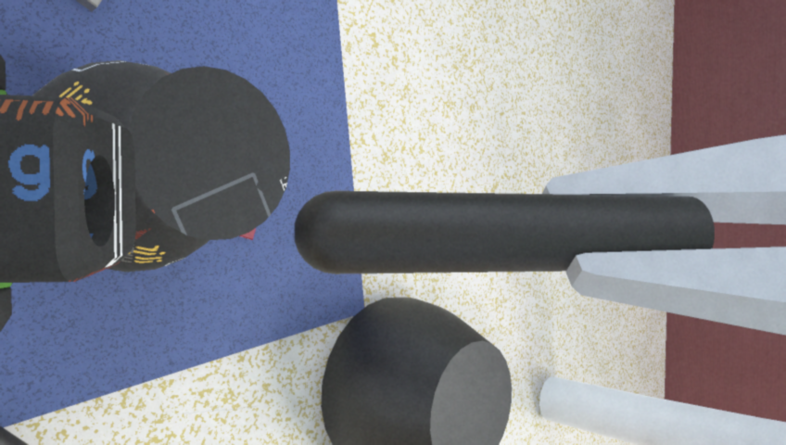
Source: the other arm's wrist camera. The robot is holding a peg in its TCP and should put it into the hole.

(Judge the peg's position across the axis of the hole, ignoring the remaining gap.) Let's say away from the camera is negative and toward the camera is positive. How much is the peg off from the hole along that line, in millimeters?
+2.4 mm

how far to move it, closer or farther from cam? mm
farther, 2.4 mm

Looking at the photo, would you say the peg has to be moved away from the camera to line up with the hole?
Yes

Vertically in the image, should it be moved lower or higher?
Higher
